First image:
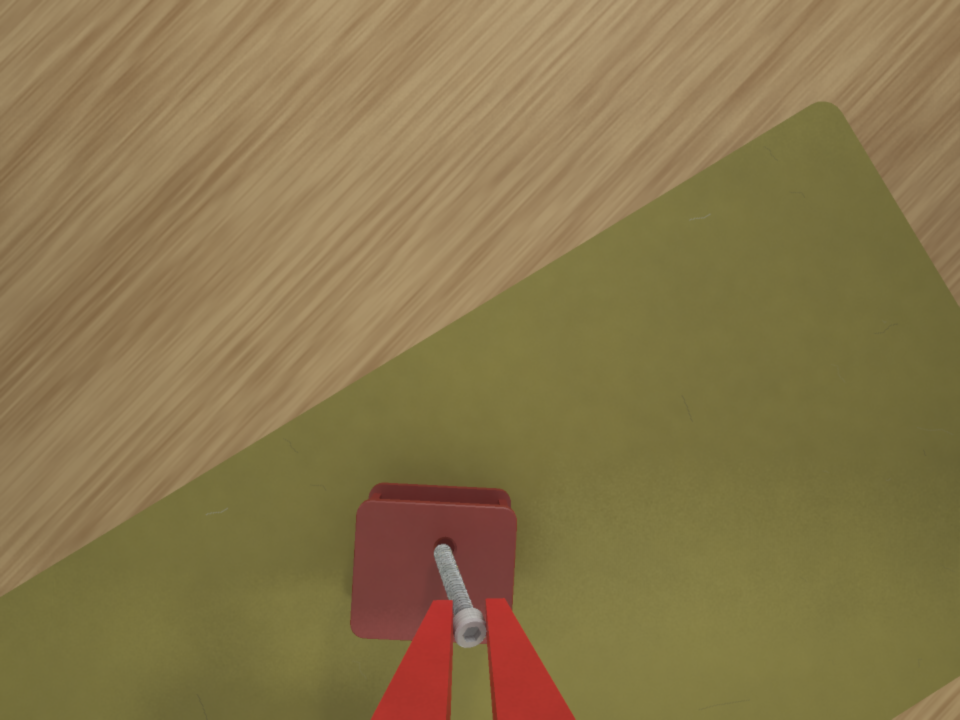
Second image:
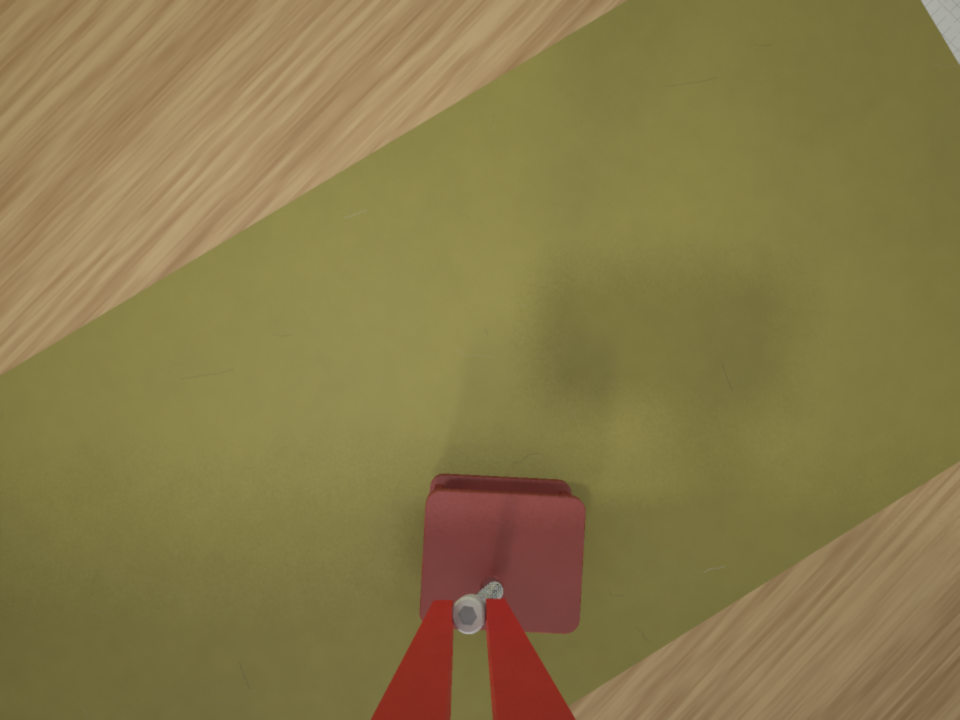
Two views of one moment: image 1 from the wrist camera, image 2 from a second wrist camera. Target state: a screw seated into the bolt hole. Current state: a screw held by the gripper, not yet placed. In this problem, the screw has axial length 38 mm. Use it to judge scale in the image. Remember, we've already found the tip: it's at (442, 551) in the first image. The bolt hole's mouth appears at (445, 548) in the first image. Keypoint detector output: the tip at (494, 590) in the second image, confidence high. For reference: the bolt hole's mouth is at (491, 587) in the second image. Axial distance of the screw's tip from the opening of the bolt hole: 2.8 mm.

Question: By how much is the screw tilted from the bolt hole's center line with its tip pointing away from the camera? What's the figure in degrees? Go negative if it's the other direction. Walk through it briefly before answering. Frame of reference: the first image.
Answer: Tip at (442, 551)
30 mm back along its center line: (464, 613)
If it were straight, that would be at (437, 590)
The difference has a component of 22.7 px further from the camera
At about 3.56 px/mm, that's 22.7 / 3.56 = 6.4 mm
Its tail end leans asin(6.4 / 30) = 12° that way, so its tip points nearer to the camera
So: -12

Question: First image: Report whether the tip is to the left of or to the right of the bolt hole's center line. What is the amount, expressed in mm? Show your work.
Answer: Tip at (442, 551), bolt hole at (445, 548)
Gap along the axis ≈ 2.8 mm
Pushed straight in, it lands at (442, 548)
Its miss has a component of 2.8 px to the left
Scale that way ≈ 2.92 px/mm
Offset = 2.8 / 2.92 = 1.0 mm
So: 1.0 mm left

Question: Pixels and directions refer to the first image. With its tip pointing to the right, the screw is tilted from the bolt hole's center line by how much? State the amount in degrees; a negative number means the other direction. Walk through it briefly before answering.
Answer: Tip at (442, 551)
30 mm back along its center line: (464, 613)
If it were straight, that would be at (437, 590)
The difference has a component of 29.1 px to the right
At about 3.54 px/mm, that's 29.1 / 3.54 = 8.2 mm
Its tail end leans asin(8.2 / 30) = 16° that way, so its tip points to the left
So: -16

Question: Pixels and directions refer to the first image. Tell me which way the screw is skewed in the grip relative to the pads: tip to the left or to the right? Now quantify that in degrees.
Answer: 14° left

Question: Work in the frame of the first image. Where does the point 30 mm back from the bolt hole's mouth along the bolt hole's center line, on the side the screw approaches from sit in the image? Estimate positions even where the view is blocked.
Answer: (441, 586)

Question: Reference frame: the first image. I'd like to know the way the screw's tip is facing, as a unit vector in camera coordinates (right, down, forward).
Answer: [-0.27, -0.24, 0.93]

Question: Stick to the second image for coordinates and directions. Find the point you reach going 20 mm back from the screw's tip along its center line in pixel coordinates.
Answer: (482, 602)

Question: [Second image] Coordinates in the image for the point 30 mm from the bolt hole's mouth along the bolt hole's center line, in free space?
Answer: (497, 632)

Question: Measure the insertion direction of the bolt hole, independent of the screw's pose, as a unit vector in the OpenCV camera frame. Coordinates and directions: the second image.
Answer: [-0.02, 0.00, 1.00]

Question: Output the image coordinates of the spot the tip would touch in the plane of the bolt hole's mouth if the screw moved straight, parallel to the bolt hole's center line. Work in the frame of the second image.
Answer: (494, 587)
